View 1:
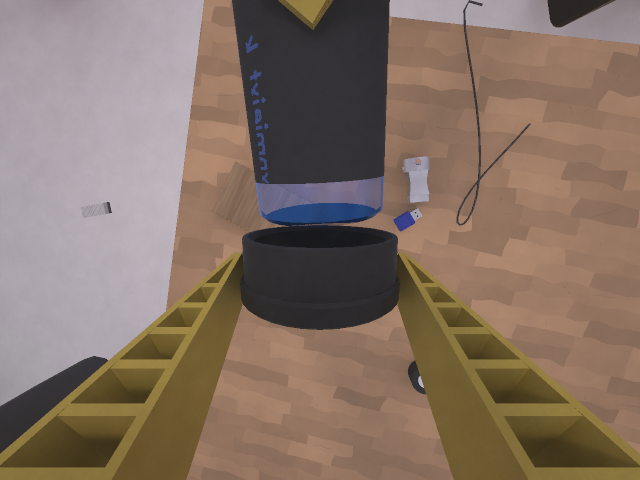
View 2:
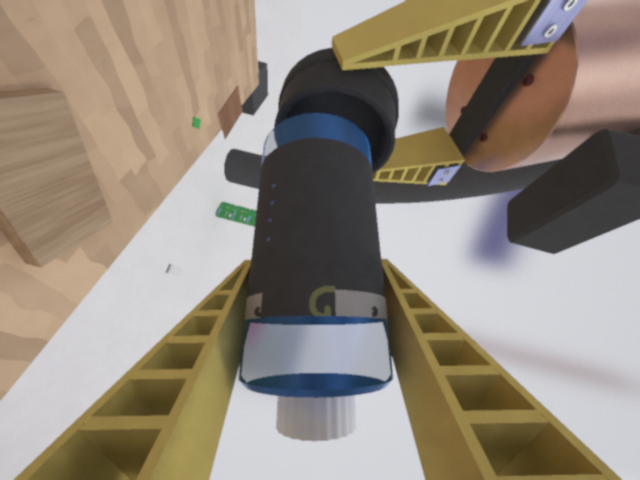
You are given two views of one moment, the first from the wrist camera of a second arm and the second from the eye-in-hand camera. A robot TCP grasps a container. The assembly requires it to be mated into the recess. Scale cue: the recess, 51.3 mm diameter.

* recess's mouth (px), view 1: (320, 233)
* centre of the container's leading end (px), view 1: (321, 212)
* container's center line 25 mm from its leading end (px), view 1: (318, 148)
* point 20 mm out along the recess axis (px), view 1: (320, 181)
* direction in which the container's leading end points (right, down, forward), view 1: [0.05, 0.95, 0.31]
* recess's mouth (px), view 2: (332, 145)
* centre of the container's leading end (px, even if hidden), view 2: (316, 154)
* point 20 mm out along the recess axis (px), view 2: (327, 177)
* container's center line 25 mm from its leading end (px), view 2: (316, 199)
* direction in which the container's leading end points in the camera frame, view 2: [0.00, -0.93, 0.38]
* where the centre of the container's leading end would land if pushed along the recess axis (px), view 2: (319, 142)
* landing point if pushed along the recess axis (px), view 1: (321, 231)
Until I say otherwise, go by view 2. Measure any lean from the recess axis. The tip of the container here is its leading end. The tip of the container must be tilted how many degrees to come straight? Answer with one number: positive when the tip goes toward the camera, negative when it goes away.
-2°
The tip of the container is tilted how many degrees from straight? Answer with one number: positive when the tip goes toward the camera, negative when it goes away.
+2°
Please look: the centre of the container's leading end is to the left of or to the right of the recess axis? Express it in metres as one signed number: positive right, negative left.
-0.0069
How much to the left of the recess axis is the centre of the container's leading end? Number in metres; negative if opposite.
0.0069
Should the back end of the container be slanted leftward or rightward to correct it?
It should be slanted leftward.
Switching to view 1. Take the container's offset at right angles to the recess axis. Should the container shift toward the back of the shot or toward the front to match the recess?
Toward the front
